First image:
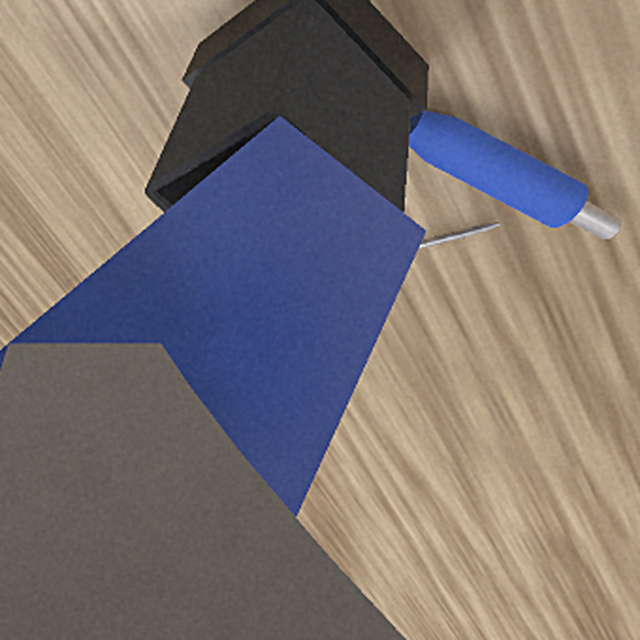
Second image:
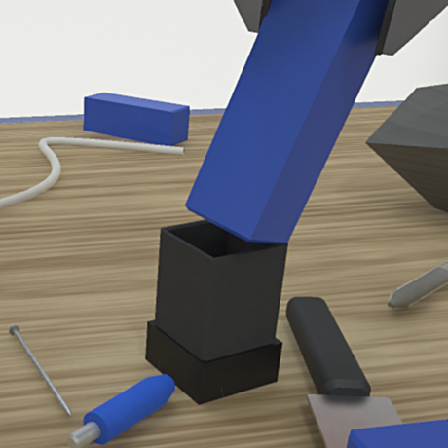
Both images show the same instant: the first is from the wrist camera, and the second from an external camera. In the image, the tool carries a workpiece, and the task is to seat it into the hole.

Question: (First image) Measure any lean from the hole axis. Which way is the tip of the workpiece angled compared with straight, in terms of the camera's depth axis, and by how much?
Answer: Away from the camera, 16°

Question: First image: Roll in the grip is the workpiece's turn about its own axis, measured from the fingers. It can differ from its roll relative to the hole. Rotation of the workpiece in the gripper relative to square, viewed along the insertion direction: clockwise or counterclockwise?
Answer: Clockwise

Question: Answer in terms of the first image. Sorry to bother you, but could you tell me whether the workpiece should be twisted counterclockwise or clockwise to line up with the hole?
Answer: Clockwise

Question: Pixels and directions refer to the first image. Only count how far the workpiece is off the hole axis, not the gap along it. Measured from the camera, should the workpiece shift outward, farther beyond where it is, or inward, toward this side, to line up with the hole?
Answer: Outward

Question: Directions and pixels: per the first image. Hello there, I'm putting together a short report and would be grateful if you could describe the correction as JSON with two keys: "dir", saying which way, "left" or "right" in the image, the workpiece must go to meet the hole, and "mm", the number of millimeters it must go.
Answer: {"dir": "left", "mm": 5.5}

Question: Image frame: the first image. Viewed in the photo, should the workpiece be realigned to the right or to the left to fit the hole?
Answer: Left

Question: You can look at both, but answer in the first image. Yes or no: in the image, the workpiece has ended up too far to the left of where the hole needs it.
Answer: No

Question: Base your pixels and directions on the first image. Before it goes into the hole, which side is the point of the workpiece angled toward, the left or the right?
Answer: It's angled toward the right.

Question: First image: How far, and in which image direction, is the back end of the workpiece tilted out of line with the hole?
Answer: 13° to the left

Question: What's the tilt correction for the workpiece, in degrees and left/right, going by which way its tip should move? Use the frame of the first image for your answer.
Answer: 13° left
